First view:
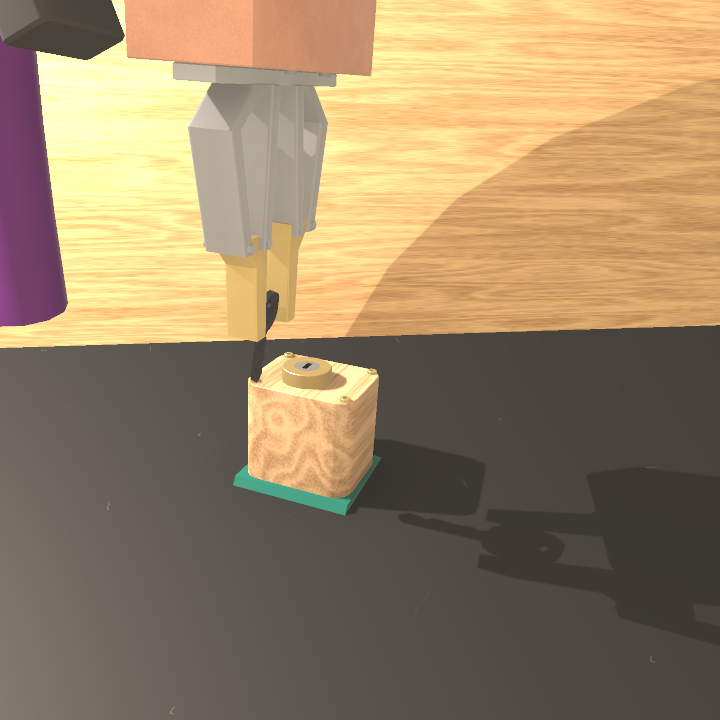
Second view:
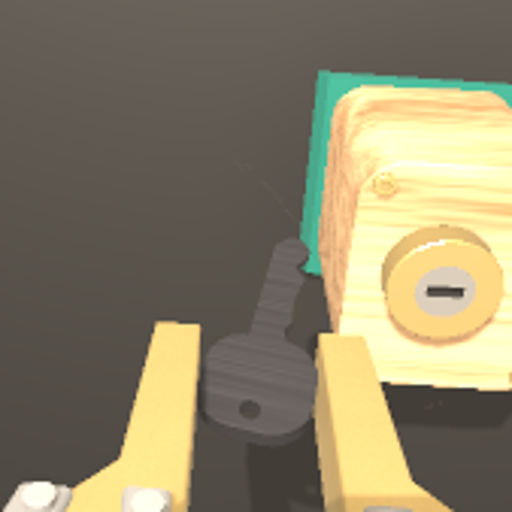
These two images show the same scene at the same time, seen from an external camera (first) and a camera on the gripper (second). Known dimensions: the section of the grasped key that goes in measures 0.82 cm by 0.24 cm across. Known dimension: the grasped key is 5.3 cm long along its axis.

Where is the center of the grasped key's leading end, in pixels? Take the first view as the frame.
[255, 380]
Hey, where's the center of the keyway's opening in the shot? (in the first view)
[307, 365]
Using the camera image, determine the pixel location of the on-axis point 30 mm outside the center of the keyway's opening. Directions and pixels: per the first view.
[309, 314]
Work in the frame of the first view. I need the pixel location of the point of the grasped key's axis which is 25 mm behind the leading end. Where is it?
[260, 342]
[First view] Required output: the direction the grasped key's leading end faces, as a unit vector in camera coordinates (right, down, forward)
[-0.19, 0.77, 0.61]
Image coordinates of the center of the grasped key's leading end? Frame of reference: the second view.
[295, 242]
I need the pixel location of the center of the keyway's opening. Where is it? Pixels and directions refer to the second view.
[445, 291]
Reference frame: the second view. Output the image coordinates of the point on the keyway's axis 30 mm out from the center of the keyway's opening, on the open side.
[481, 374]
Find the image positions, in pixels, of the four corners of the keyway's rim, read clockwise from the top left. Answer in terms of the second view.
[427, 285], [464, 287], [462, 298], [425, 295]
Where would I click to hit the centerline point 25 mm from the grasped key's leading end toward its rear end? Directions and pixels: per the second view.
[274, 321]
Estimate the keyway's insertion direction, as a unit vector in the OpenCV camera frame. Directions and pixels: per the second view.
[0.08, -0.43, 0.90]
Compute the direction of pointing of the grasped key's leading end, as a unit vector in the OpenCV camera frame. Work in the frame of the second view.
[0.29, -0.60, 0.75]
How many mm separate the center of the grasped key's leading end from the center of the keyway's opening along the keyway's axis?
2.7 mm
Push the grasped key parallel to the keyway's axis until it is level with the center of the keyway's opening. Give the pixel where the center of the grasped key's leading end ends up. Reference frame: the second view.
[294, 236]
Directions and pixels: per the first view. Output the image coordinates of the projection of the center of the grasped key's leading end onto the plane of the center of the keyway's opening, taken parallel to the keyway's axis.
[255, 385]
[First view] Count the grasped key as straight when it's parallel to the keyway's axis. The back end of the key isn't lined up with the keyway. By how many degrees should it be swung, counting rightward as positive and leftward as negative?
-6°
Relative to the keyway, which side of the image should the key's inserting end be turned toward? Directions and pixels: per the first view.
Right
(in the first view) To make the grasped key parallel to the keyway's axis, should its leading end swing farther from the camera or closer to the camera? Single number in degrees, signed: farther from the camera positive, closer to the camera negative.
-17
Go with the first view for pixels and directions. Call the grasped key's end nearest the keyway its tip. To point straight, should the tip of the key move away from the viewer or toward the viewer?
toward
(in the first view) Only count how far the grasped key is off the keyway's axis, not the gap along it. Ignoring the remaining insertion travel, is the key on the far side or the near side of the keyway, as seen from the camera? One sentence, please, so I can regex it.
It is on the near side.
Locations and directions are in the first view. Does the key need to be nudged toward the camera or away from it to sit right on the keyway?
Away from it
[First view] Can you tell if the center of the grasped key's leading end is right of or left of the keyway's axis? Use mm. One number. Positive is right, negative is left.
-27.2
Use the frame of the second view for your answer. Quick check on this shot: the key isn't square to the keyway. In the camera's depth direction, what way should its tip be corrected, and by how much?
Away from the camera, 8°
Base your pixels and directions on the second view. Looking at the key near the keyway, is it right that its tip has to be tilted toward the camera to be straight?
No
